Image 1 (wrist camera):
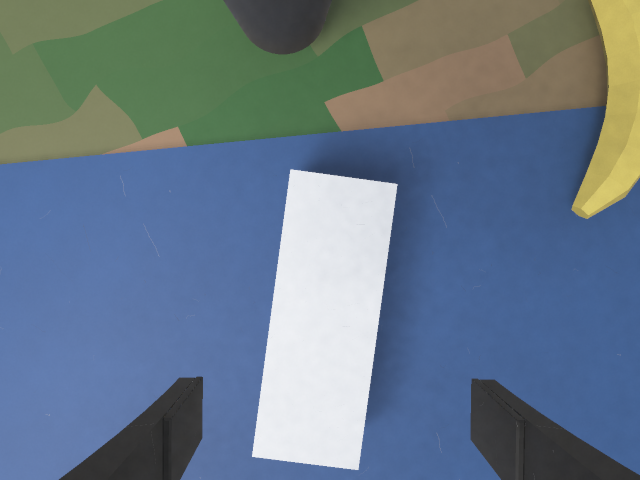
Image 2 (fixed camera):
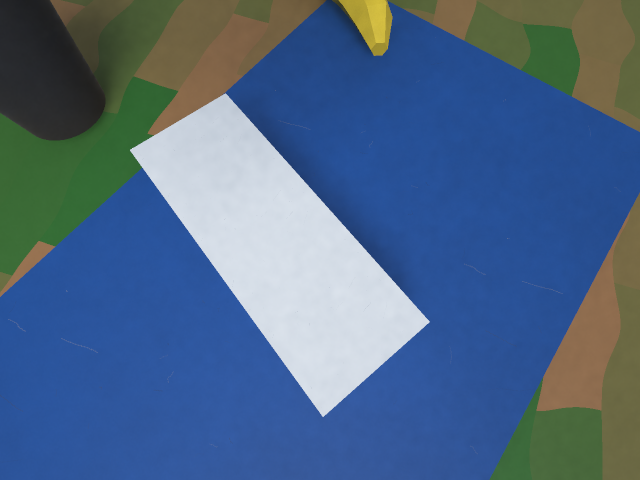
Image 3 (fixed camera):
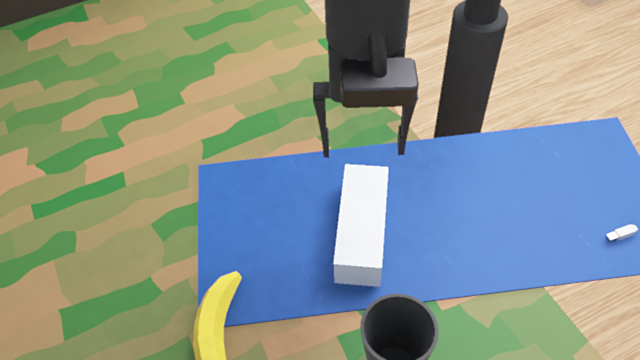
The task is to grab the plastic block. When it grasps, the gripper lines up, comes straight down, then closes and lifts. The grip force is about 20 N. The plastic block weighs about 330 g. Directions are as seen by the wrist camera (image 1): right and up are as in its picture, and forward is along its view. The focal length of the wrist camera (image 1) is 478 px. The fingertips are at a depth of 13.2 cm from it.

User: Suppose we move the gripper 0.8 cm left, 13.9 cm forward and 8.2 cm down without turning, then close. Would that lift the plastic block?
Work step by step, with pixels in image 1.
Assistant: Open fingertips: (249, 465) and (379, 466)
Their height above the table: 1.9 cm
Way in: clear.
Between the pads: nothing. They close 0.2 cm to the side of it.
Answer: No

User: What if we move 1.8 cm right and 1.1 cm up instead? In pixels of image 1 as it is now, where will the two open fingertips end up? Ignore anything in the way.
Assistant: (267, 366) and (533, 368)

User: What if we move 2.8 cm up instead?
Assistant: (203, 306) and (470, 309)
